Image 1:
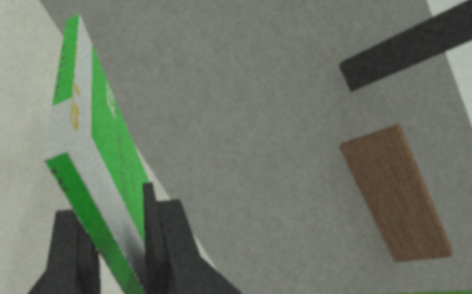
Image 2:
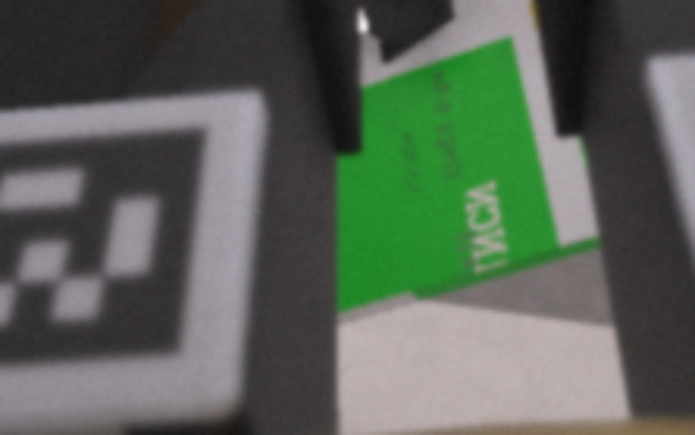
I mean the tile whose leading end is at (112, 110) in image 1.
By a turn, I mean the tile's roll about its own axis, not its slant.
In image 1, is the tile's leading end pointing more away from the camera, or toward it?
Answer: away

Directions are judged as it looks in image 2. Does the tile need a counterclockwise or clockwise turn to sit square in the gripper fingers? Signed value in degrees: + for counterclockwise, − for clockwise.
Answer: 18
